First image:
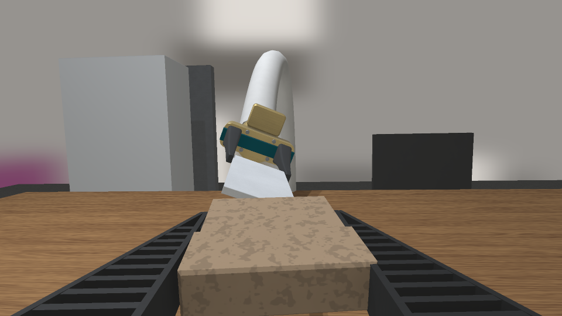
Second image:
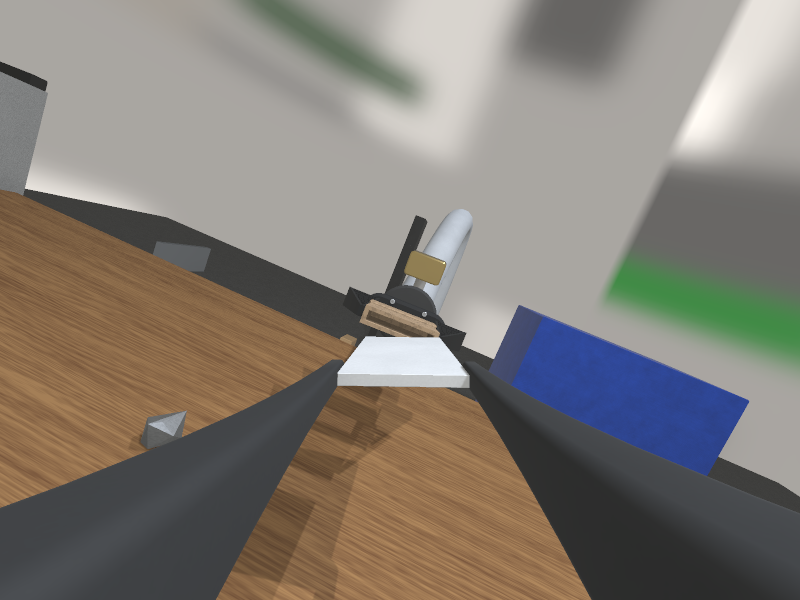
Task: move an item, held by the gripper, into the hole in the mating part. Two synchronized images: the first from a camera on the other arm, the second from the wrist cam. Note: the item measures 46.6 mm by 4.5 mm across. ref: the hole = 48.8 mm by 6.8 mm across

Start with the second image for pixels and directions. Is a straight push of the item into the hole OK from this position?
Not yet. Twist the item 21 deg clockwise, as seen from its back end. Move the item 2.0 mm to the left and 5.5 mm toward the top of the picture. Then guide it straight in.
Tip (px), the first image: (260, 202)
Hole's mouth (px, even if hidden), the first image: (269, 210)
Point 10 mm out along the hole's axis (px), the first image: (268, 203)
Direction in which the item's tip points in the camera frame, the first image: [0.08, 0.20, -0.98]
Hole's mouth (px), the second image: (399, 327)
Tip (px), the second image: (402, 340)
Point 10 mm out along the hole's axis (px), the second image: (399, 329)
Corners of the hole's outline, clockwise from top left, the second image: (368, 310), (433, 336), (430, 345), (365, 319)
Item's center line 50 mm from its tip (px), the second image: (402, 355)
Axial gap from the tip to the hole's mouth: 24.2 mm
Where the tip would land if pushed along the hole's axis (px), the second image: (402, 335)
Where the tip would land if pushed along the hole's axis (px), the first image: (261, 218)
